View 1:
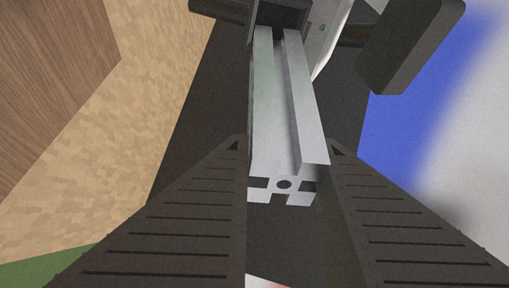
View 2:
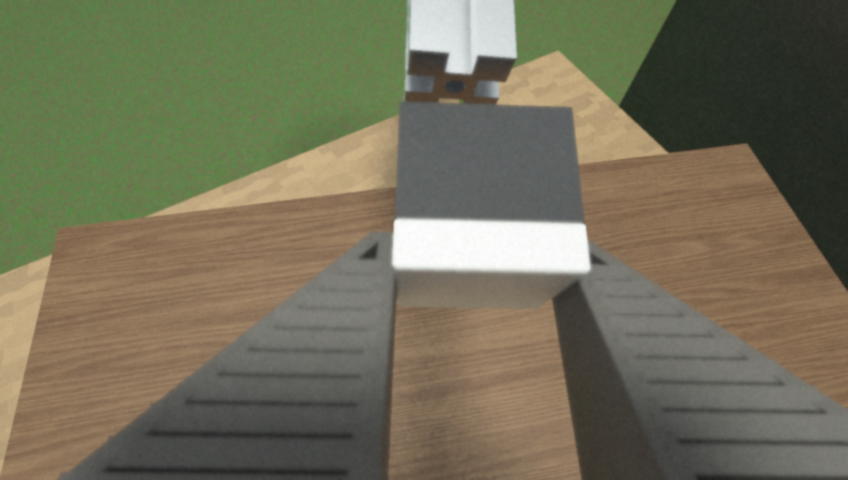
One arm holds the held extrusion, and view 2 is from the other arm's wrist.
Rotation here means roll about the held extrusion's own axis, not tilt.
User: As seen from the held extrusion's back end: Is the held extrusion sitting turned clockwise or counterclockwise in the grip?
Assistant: clockwise
